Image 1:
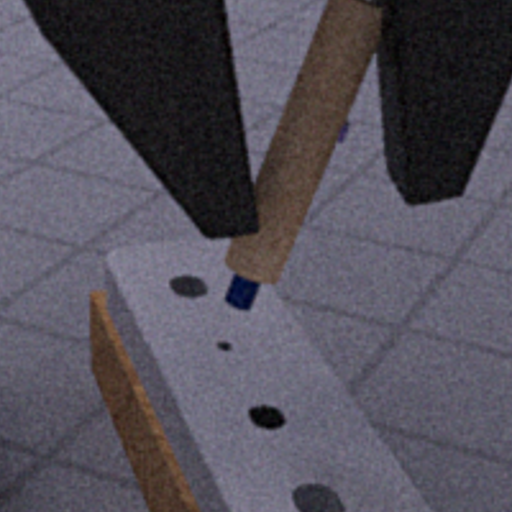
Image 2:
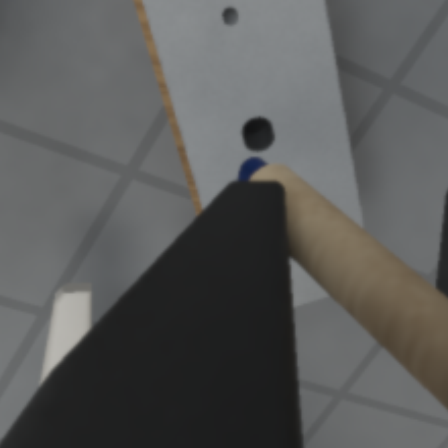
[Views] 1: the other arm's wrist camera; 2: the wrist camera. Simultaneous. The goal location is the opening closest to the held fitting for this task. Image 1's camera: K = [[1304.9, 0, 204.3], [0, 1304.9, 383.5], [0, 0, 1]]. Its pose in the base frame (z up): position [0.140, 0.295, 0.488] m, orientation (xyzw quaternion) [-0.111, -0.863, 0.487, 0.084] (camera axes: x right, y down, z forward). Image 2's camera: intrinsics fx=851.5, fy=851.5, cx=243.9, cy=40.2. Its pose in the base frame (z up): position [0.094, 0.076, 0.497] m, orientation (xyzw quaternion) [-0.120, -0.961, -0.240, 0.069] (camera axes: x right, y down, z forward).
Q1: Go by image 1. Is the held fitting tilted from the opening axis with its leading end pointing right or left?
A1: Left
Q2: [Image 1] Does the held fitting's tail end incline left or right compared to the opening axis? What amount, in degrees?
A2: Right, 17.9°
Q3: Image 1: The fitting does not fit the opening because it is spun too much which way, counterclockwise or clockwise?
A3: clockwise
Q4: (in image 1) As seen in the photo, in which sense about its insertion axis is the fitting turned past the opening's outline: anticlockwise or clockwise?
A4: clockwise
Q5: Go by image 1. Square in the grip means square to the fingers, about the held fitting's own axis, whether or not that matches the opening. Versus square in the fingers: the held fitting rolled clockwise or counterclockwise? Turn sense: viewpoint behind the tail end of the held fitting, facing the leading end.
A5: Clockwise
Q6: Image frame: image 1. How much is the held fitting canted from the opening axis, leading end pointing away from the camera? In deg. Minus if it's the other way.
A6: -7.4
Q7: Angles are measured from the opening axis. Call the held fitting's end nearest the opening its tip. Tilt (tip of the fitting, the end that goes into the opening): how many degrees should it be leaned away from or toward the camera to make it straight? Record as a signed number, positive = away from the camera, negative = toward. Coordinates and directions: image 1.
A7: 7.4°
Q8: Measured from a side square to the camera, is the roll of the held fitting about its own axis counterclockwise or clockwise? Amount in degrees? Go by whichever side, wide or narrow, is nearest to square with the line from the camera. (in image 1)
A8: Unclear from this view: somewhere between 11.0° clockwise and 18.0° counterclockwise. I'd look again from closer, or from another side.
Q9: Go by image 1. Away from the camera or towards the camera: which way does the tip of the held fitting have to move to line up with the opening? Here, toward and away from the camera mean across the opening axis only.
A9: Towards
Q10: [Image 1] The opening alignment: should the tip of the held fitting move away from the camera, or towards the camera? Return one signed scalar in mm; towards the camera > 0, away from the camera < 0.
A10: +4
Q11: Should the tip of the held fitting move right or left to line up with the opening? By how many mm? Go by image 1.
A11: Right, 5 mm
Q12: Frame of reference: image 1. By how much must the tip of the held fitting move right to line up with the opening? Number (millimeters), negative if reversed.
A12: +5
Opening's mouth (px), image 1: (266, 417)
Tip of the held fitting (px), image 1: (237, 302)
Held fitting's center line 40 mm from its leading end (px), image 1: (354, 18)
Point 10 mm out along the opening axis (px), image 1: (271, 354)
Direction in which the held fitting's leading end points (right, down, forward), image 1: [-0.35, 0.85, 0.39]
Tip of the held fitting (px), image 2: (249, 174)
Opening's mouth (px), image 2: (258, 134)
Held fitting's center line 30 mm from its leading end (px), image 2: (394, 304)
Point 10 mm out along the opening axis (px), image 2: (272, 172)
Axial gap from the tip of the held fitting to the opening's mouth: 16 mm
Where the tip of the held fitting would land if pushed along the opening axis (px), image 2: (229, 113)
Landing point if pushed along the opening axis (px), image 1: (232, 401)
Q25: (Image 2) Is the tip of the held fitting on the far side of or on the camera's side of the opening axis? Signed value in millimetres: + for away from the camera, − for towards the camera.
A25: -5
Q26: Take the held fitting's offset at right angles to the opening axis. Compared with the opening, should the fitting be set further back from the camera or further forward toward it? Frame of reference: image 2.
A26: Further back
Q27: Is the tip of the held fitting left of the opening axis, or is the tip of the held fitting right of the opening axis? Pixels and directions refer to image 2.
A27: Left
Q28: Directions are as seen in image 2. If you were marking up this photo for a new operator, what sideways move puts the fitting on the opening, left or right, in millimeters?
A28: Right, 3 mm
